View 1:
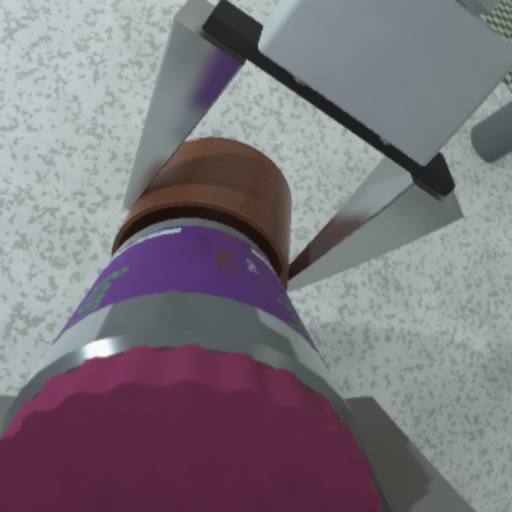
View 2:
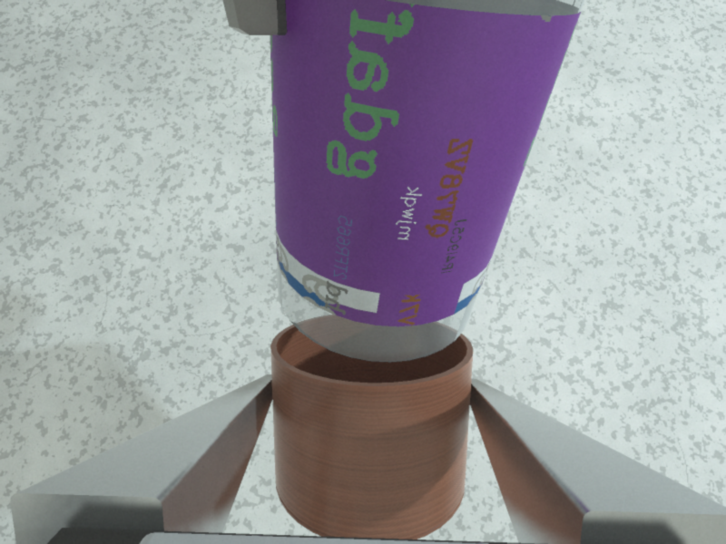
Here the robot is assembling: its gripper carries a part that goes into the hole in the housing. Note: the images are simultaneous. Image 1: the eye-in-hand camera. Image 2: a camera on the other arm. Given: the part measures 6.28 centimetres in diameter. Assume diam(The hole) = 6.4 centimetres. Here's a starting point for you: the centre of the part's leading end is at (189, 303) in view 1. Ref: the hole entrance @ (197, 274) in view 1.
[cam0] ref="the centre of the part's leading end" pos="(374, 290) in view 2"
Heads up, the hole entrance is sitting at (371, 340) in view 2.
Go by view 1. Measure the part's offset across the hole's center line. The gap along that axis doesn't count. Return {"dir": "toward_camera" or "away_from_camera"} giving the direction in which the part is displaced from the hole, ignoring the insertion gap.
{"dir": "toward_camera"}

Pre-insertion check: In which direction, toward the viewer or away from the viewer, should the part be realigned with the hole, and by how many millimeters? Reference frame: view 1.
Away from the viewer, 2 mm

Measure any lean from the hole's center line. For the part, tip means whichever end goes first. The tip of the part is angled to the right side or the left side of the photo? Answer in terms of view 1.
It is angled to the left side.

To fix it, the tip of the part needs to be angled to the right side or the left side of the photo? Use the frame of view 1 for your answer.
It needs to be angled to the right side.

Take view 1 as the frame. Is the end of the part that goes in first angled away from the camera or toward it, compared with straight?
away

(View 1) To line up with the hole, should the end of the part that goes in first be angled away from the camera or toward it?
toward

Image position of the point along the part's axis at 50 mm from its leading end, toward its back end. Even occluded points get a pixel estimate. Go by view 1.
(186, 364)

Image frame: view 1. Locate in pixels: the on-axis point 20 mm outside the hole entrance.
(187, 311)

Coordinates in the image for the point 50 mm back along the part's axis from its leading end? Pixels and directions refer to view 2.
(397, 144)

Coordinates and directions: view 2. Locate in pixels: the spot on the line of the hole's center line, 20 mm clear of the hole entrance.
(371, 283)

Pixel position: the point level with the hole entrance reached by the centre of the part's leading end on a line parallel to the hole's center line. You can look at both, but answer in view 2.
(373, 343)

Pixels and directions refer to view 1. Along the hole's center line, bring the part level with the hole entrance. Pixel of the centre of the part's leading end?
(199, 270)
